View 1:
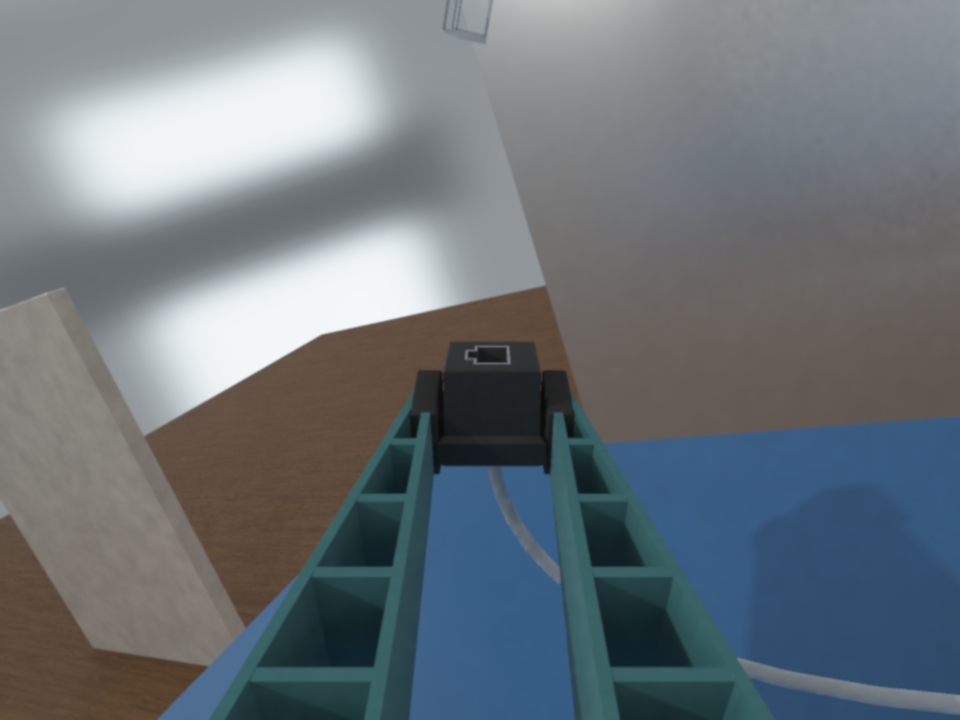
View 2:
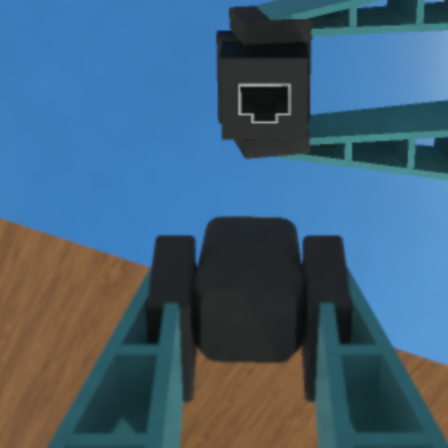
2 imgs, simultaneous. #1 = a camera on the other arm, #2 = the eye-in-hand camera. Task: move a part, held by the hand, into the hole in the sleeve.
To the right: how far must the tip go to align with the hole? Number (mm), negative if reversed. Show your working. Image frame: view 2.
Tip at [251, 232], hole at [264, 99]
Gap along the axis ≈ 69.6 mm
Pushed straight in, it lands at [252, 117]
Its miss has a component of 12.3 px to the left
Scale that way ≈ 3.86 px/mm
Offset = 12.3 / 3.86 = 3.2 mm
Final answer: 3.2
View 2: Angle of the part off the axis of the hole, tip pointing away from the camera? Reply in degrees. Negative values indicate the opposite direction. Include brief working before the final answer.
If it were straight, the part would be seen about 25° from end-on
It's seen about 14° from end-on
Its back end leans 25 - 14 = 11° nearer to the camera, so its tip points further from the camera
Final answer: 11
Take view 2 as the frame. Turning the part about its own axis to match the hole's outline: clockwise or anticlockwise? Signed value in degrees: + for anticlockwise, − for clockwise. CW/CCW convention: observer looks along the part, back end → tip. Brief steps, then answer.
Across its tip, its midline runs from [222, 231] to [281, 232]
Matched to the hole, that would run from [222, 232] to [281, 232]
So it's rolled about 2° clockwise
Final answer: 2
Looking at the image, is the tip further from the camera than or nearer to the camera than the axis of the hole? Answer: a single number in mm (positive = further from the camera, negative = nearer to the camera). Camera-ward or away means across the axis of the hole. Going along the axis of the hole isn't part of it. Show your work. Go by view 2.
View 2: tip at [251, 232], hole at [264, 99]
View 1: tip at [469, 36], hole at [492, 354]
Let g be the gap along the axis, d the offset away from view 2's camera, and s the offset to the right in view 2
s ≈ -3.2 mm
In view 2 it looks 25.8 mm out along the axis: 0.31 g + 0.95 d + 0.02 s = 25.8
In view 1 it looks 67.0 mm out along the axis: 0.95 g - 0.32 s = 67.0
Solving: g = 69.4 mm, d = 4.6 mm
Final answer: 4.6
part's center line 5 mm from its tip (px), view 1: [473, 10]
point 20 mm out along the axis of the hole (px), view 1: [492, 272]
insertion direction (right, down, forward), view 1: [0.00, 0.95, 0.32]
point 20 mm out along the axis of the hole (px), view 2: [265, 125]
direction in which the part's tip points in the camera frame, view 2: [0.00, -0.23, 0.97]
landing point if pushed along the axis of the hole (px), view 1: [472, 350]
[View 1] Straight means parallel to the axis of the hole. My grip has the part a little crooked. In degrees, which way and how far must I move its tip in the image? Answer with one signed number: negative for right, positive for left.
-11°
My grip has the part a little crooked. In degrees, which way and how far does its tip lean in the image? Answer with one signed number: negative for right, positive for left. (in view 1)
11°
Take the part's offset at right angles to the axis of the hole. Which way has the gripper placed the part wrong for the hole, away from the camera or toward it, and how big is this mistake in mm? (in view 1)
Away from the camera, 3.2 mm.
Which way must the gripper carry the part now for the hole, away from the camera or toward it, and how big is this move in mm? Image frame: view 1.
Toward the camera, 3.2 mm.
